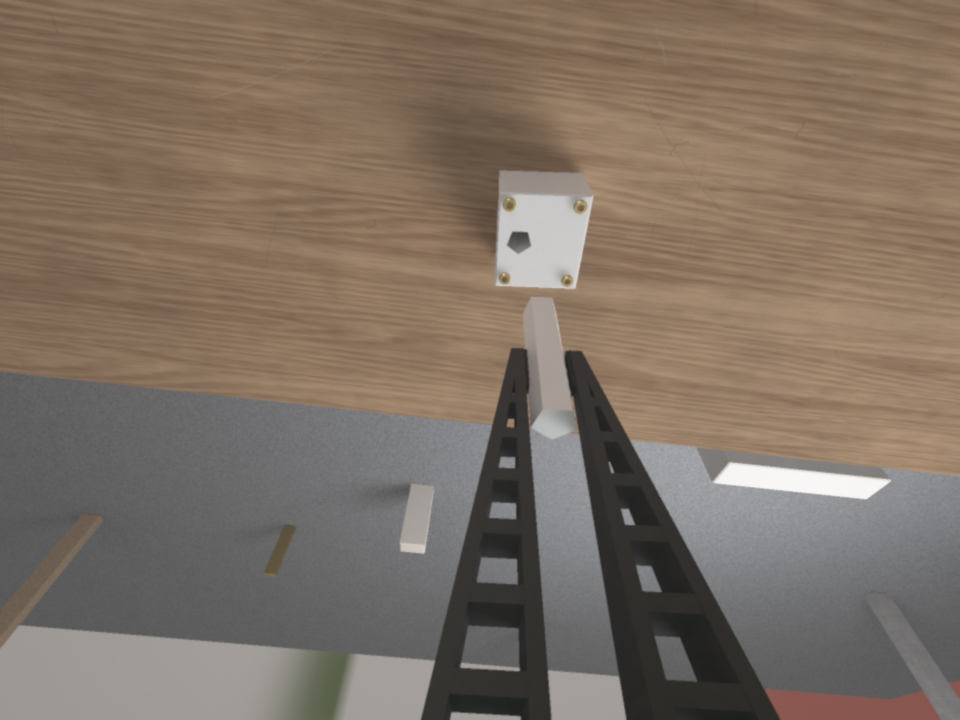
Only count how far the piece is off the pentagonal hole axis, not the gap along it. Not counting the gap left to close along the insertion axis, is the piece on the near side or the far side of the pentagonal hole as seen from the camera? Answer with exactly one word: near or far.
near

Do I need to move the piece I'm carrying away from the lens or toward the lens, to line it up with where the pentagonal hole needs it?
I need to move it away from the lens.

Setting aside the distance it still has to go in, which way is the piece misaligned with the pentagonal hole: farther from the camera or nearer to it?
Nearer

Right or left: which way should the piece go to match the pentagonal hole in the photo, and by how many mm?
Left, 5.9 mm
